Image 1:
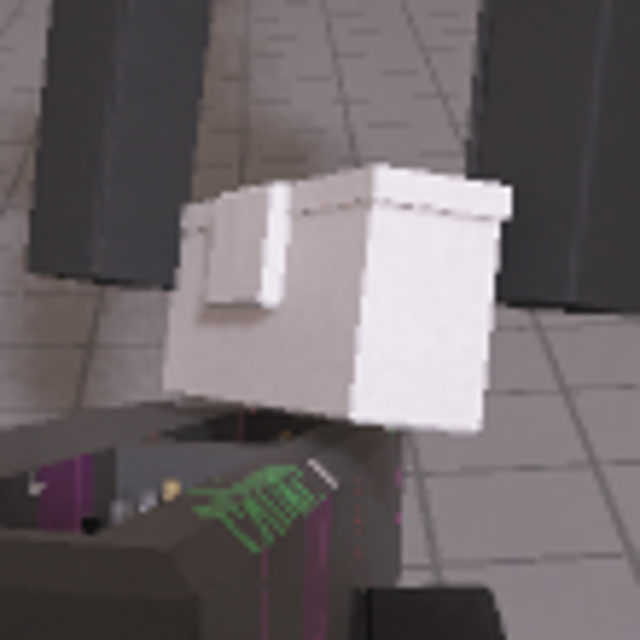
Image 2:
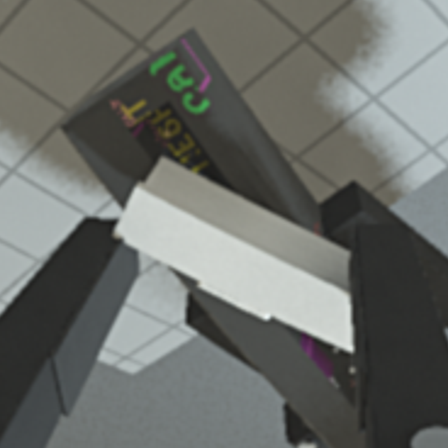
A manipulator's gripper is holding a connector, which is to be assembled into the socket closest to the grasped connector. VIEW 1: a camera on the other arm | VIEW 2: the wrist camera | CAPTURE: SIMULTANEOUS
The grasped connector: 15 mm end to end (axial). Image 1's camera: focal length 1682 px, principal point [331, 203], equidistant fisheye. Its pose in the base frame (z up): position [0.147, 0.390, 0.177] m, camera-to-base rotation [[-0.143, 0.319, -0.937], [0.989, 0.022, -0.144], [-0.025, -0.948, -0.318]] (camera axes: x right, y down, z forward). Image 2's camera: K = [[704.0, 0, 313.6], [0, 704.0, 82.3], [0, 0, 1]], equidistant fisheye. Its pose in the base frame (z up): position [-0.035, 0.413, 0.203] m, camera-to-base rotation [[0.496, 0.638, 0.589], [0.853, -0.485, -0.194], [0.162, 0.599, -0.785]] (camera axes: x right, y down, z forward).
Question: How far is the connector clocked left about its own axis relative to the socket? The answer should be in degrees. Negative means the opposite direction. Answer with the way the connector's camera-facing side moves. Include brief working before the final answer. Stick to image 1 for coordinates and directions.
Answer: Across its leading end, its midline runs from [240, 406] to [353, 417]
Matched to the socket, that would run from [237, 405] to [358, 418]
So it's rolled about 28° right
=> -28
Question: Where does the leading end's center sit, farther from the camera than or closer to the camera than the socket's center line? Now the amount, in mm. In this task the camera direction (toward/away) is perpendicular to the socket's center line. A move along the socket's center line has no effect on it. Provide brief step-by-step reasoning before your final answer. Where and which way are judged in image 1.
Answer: Image 1: leading end at [297, 412], socket at [258, 424]
Image 2: leading end at [257, 231], socket at [218, 209]
Let g be the gap along the axis, d the offset away from image 1's camera, and s the offset to the right in image 1
s ≈ 2.8 mm
In image 1 it looks 0.9 mm out along the axis: 1.0 g + 0.06 d = 0.9
In image 2 it looks 7.3 mm across the axis (right is positive): -0.88 d + 0.48 s = 7.3
Solving: g = 1.3 mm, d = -6.8 mm
=> Closer, 6.8 mm
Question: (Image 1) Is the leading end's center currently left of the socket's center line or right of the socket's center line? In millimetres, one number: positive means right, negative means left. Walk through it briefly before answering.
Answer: Leading end at [297, 412], socket at [258, 424]
Gap along the axis ≈ 1.4 mm
Pushed straight in, it lands at [297, 431]
Its miss has a component of 38.8 px right
Scale that way ≈ 14.0 px/mm
Offset = 38.8 / 14.0 = 2.8 mm
=> +2.8
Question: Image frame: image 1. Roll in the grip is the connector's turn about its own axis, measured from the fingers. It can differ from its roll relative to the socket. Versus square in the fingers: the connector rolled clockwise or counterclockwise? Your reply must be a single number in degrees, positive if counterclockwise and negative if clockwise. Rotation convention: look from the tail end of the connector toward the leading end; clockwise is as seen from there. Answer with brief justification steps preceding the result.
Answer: Across its leading end, its midline runs from [240, 406] to [353, 417]
Square in the fingers, that would run from [257, 408] to [336, 415]
So it's rolled about 28° clockwise
=> -28
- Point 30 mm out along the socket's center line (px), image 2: [181, 317]
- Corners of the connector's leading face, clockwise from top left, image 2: [162, 155], [373, 262], [348, 300], [142, 197]
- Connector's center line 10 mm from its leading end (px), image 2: [252, 259]
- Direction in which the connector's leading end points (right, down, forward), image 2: [0.01, -0.23, 0.97]
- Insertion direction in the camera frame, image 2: [0.04, -0.31, 0.95]
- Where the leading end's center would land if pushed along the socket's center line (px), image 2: [258, 227]
